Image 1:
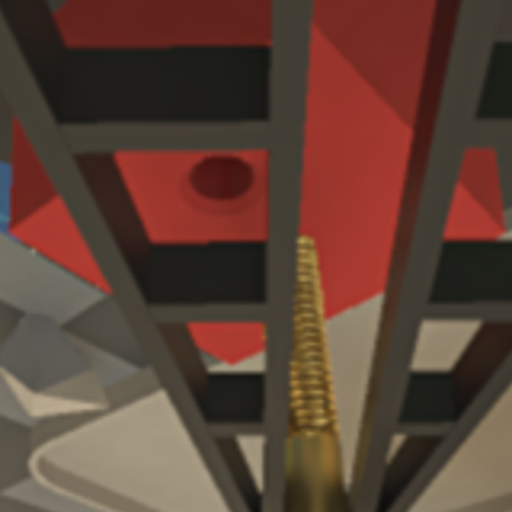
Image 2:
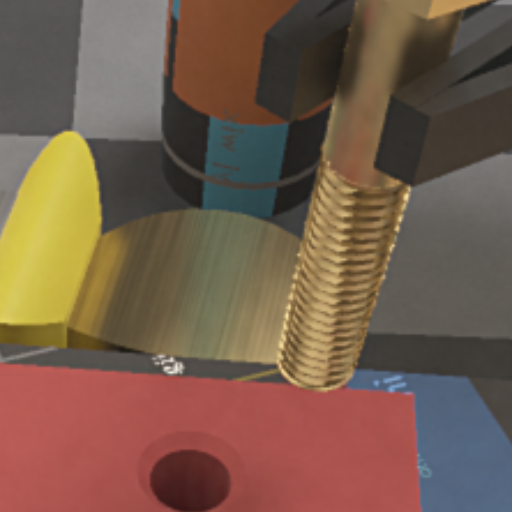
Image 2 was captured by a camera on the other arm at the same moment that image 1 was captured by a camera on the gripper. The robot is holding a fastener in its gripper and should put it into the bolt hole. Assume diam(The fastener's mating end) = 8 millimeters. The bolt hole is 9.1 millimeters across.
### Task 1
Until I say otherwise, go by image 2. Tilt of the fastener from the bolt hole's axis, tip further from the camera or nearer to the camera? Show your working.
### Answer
Tip at (315, 362)
30 mm back along its center line: (379, 121)
If it were straight, that would be at (374, 99)
The difference has a component of 20.2 px nearer to the camera
At about 7.72 px/mm, that's 20.2 / 7.72 = 2.6 mm
Its tail end leans asin(2.6 / 30) = 5° that way, so its tip points further from the camera
Final answer: further

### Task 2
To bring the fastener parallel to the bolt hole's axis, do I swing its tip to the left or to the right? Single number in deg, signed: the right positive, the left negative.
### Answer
1

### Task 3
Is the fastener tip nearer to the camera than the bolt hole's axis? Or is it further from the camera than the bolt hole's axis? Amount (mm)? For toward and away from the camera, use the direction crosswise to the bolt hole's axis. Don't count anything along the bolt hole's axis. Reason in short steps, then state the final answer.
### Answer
Image 2: tip at (315, 362), bolt hole at (191, 472)
Image 1: tip at (284, 250), bolt hole at (222, 186)
Let g be the gap along the axis, d the offset away from image 2's camera, and s the offset to the right in image 2
s ≈ 10.8 mm
In image 2 it looks 12.2 mm out along the axis: 0.64 g + 0.77 d - 0.04 s = 12.2
In image 1 it looks 7.6 mm out along the axis: 0.76 g - 0.54 d - 0.36 s = 7.6
Solving: g = 16.8 mm, d = 2.4 mm
Final answer: 2.4 mm further
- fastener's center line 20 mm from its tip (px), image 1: (302, 395)
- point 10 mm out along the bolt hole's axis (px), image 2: (199, 410)
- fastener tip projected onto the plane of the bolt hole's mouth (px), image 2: (291, 471)
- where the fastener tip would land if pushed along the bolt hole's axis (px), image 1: (278, 142)

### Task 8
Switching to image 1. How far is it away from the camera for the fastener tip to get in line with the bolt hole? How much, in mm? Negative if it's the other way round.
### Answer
7.7

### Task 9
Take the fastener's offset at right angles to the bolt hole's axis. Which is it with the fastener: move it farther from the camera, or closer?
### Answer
Move it farther from the camera, 7.7 mm.
